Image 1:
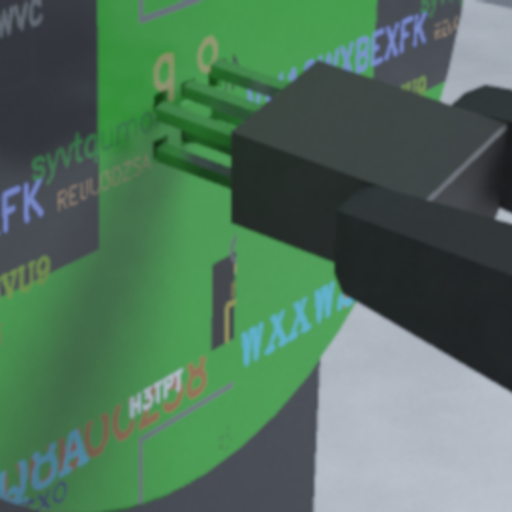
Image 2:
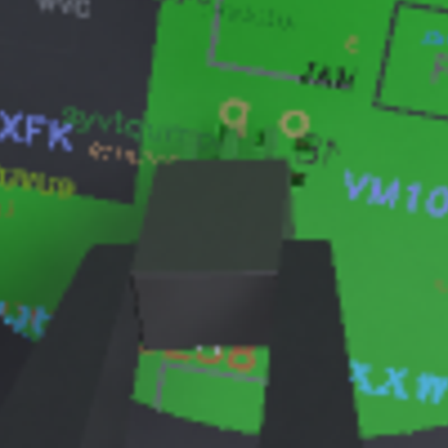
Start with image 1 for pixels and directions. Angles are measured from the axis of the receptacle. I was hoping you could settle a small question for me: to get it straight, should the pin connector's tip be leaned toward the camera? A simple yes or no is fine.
No

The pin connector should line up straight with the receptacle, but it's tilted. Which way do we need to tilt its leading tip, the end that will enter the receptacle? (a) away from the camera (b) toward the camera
a

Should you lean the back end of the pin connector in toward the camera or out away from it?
toward

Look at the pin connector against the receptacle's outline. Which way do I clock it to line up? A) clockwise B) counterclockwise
A

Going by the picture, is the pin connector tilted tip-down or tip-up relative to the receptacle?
tip-up

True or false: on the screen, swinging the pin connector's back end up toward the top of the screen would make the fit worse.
False

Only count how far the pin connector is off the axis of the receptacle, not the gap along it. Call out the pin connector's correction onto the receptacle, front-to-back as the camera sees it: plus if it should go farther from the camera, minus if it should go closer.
+4.1 mm

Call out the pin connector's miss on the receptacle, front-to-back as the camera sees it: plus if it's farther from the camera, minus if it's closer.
-4.1 mm

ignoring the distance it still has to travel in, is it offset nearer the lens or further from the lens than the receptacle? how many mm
nearer the lens, 4.1 mm
